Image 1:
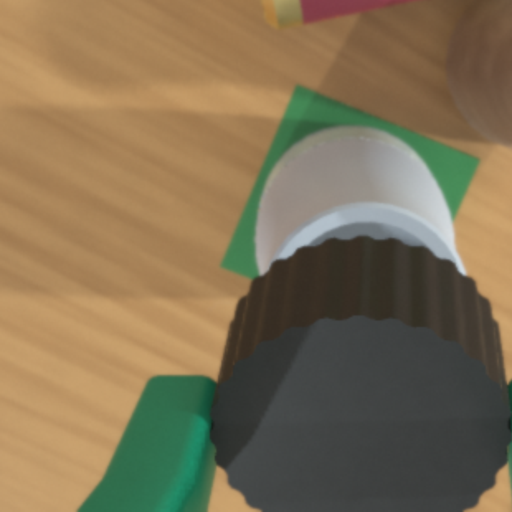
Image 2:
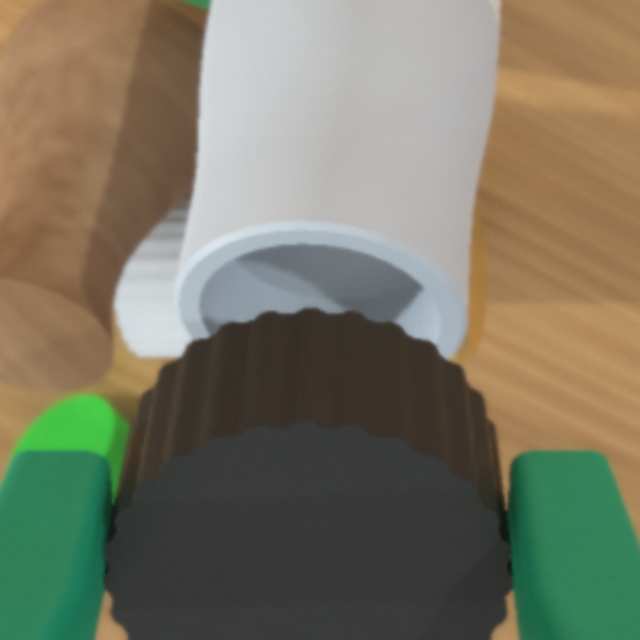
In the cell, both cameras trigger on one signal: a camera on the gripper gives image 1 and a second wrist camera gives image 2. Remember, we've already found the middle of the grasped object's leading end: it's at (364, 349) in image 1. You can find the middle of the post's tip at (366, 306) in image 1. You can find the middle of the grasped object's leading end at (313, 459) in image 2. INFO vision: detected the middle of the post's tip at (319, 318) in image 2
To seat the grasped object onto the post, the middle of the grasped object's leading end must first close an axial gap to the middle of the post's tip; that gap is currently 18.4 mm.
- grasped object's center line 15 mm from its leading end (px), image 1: (361, 423)
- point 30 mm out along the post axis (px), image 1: (377, 376)
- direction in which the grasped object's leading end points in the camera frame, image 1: [0.00, -0.46, 0.89]
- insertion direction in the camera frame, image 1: [-0.08, -0.14, 0.99]
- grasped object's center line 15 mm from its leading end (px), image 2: (309, 564)
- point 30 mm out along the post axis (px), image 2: (289, 563)
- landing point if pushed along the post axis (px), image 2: (329, 317)
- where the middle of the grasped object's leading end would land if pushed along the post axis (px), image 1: (358, 308)
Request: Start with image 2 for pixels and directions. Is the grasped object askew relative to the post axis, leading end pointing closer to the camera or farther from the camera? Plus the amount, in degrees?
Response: farther, 19.4 degrees
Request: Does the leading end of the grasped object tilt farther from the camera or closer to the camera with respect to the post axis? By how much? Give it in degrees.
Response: farther, 19.4 degrees
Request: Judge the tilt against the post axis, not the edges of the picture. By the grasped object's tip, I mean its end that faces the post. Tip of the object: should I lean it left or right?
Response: Right.
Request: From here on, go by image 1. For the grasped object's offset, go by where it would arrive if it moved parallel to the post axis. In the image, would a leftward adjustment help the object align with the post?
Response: No
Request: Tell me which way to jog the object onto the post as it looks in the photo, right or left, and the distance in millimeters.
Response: Right, 1 millimeter
